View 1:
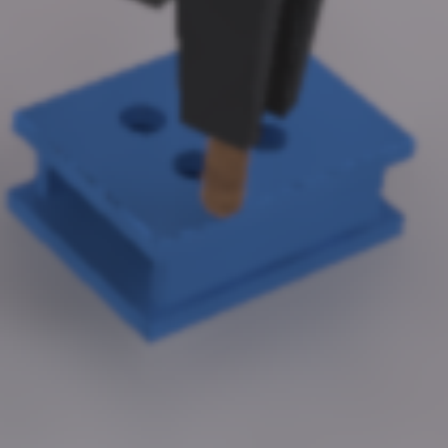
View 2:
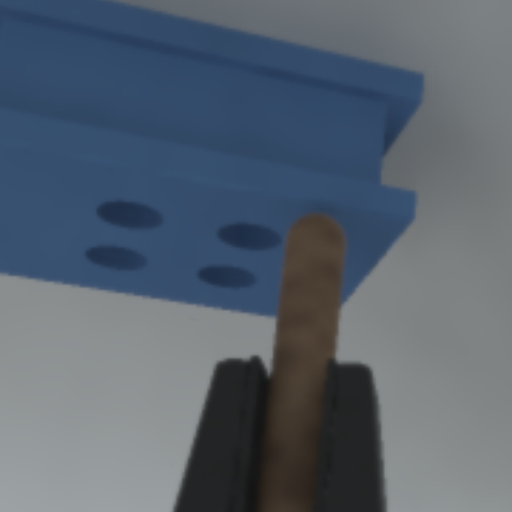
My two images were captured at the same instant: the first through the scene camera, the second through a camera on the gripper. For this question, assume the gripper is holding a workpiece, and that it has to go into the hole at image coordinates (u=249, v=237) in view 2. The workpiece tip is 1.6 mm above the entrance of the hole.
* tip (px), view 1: [220, 211]
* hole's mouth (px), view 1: [196, 165]
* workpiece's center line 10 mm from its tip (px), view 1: [227, 155]
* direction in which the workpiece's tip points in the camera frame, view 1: [-0.10, 0.84, 0.54]
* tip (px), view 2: [318, 216]
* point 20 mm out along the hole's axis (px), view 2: [227, 414]
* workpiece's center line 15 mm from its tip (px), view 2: [304, 355]
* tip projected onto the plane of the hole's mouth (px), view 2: [319, 202]
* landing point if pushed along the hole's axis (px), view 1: [219, 220]
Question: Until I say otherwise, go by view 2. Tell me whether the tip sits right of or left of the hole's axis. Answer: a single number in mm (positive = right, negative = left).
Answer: 6.9
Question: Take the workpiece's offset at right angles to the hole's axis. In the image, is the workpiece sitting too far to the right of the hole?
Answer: Yes
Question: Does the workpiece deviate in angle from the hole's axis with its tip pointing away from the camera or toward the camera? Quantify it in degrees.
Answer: away, 1 deg
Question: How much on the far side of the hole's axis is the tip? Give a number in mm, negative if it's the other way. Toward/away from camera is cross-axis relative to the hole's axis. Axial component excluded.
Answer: -10.8
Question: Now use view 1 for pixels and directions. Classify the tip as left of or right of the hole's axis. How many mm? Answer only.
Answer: right, 4.2 mm
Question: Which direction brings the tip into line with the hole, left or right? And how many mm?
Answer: left, 4.2 mm
